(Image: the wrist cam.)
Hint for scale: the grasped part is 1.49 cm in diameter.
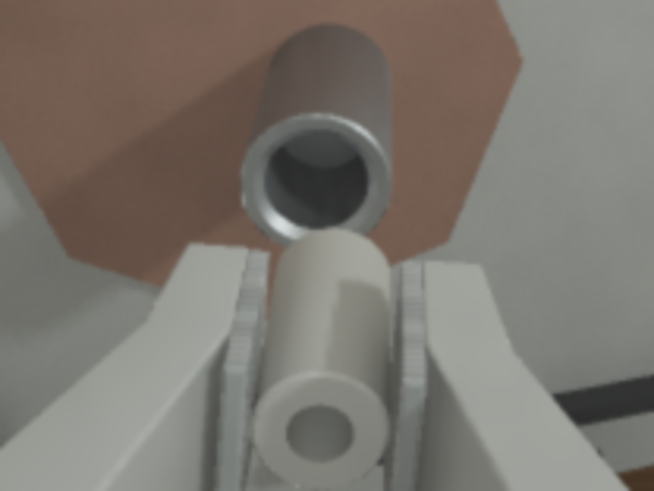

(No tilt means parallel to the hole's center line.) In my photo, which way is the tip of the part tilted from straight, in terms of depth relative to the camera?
Toward the camera

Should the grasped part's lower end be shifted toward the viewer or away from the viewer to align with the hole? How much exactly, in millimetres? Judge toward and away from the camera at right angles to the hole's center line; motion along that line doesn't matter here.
Away, 0.5 mm
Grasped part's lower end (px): [332, 280]
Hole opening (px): [315, 186]
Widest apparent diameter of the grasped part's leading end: 115 px
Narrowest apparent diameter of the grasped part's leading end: 100 px
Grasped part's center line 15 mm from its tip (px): [326, 356]
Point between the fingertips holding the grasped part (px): [328, 339]
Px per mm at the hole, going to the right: 6.6

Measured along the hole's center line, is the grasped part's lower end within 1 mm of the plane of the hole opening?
No
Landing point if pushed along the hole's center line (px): [341, 185]
